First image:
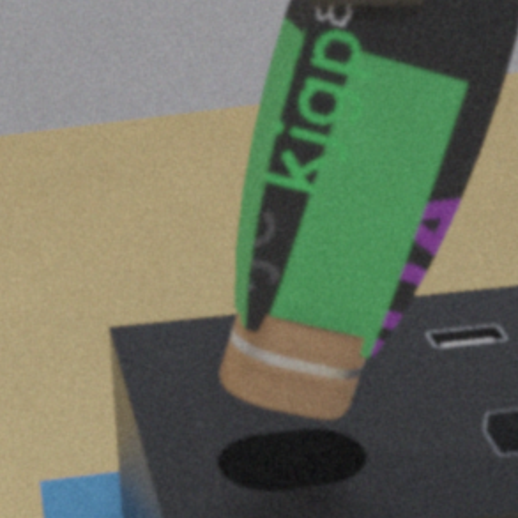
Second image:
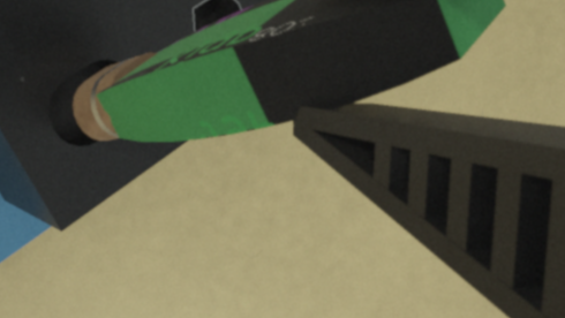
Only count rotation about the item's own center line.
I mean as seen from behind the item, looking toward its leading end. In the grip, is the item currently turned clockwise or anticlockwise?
Anticlockwise
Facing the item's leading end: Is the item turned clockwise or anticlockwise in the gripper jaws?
Clockwise
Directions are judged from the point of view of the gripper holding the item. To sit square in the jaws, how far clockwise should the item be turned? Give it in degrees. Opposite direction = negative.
+25
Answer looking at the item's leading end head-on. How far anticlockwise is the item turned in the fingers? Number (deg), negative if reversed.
-25
